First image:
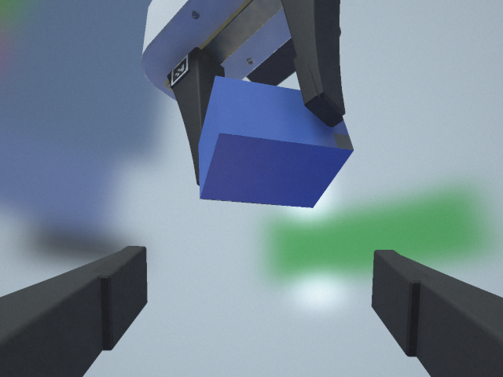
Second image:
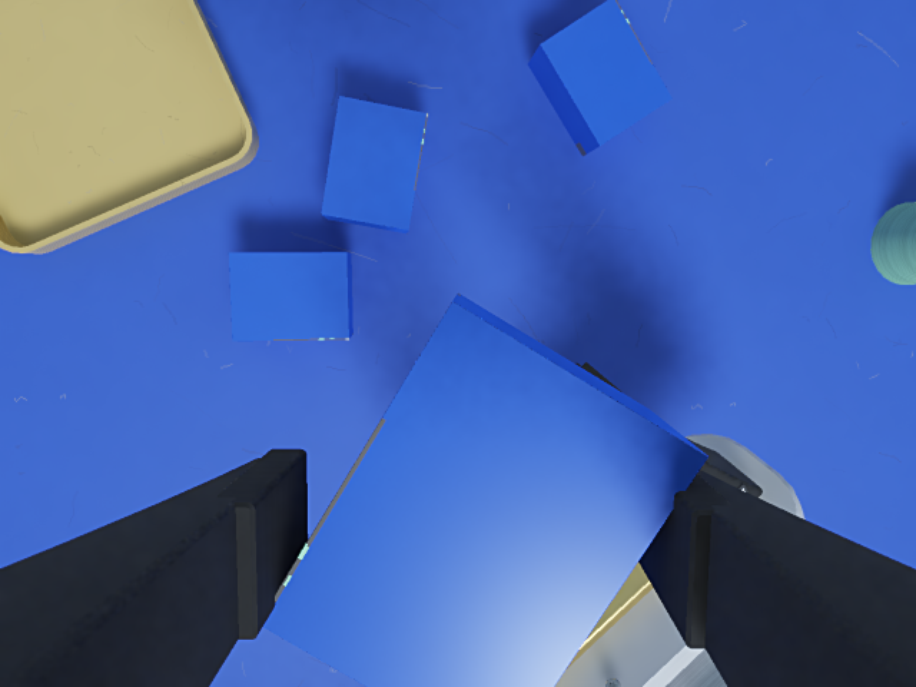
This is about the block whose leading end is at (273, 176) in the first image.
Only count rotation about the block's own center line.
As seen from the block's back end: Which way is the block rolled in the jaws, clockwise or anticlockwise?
clockwise
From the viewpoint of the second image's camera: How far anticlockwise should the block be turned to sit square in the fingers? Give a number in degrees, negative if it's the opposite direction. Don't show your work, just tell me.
31
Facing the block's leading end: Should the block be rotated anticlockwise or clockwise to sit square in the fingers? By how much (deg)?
clockwise, 31°
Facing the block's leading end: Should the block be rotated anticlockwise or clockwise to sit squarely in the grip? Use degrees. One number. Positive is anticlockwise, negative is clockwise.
-31
